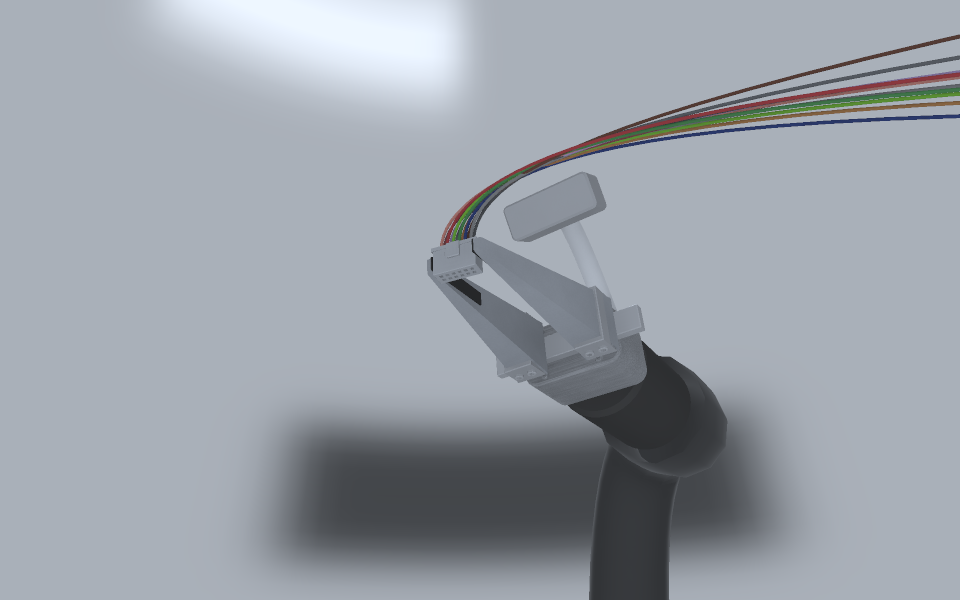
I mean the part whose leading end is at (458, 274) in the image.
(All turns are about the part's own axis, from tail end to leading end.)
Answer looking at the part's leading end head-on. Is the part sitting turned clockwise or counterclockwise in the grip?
clockwise
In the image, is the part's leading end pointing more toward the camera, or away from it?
toward
